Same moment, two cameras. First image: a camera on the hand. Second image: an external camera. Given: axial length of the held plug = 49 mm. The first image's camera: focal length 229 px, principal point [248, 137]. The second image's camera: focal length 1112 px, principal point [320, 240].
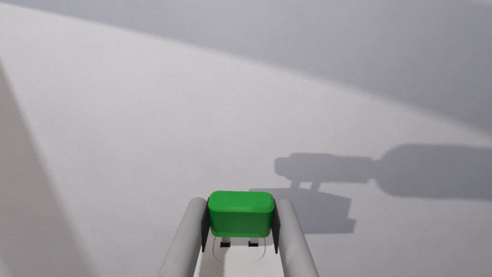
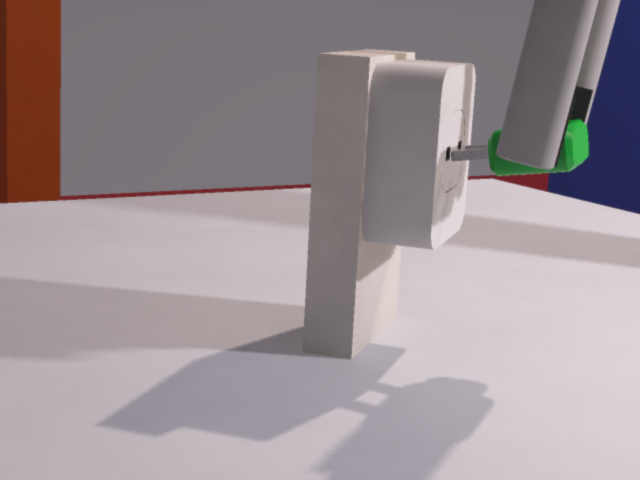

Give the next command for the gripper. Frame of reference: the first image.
Tilt the held plug's back end 2 deg to the left and 10 deg away from the viewer, pivoting on its tip. Shift the held plug 1 mm to the left and 1 mm toward the viewer. Then push it straight in.
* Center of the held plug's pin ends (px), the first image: [240, 240]
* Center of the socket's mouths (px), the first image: [239, 243]
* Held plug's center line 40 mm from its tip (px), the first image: [241, 207]
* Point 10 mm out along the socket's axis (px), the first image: [239, 234]
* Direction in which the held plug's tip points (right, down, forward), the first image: [-0.04, 0.82, 0.57]
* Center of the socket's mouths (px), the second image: [453, 150]
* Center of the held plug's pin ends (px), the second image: [459, 152]
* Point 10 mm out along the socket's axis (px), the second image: [477, 153]
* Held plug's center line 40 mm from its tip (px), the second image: [557, 145]
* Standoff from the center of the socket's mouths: 3 mm
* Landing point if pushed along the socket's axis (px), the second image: [453, 152]
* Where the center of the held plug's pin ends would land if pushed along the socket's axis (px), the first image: [240, 243]

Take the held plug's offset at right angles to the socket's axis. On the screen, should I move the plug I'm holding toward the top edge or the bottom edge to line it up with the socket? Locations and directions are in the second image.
top

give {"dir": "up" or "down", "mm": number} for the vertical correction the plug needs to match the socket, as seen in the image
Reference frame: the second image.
{"dir": "up", "mm": 1}
